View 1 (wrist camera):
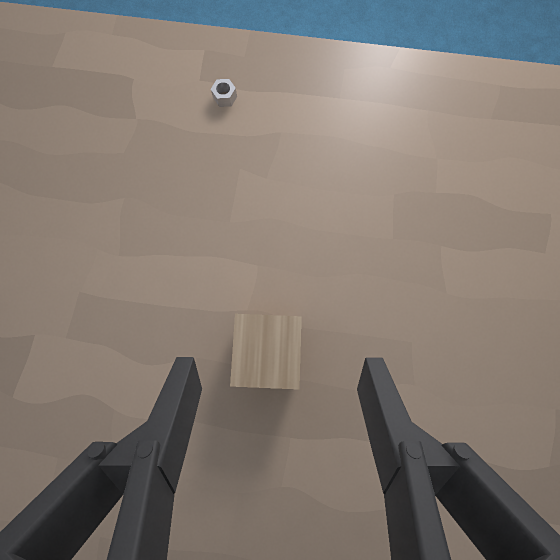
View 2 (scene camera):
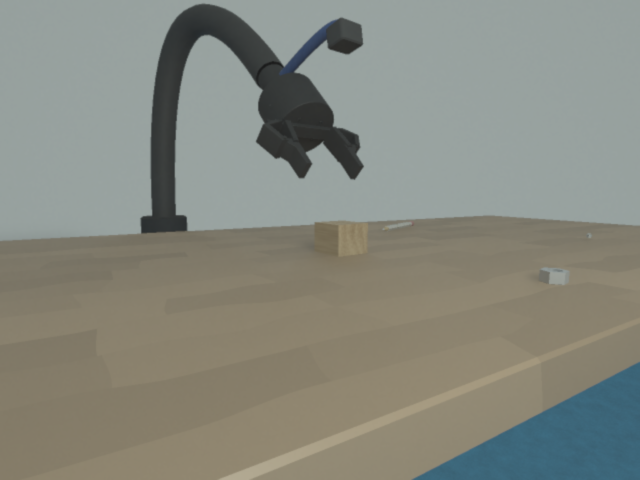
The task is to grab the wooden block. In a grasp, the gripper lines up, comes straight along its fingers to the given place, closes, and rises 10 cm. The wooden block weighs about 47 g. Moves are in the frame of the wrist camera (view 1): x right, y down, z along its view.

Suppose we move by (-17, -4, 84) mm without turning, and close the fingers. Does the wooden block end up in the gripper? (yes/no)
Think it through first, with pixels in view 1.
Open fingertips: (208, 331) and (305, 331)
Their height above the table: 15 mm
Way in: clear.
The fingers overlap it by 41 mm from their tips.
Width at the pads: 45 mm
Once gripped, the pads press on it head-on.
Weight: about 47 g
Center of mass: (267, 348)
The pads can hold that.
Answer: yes
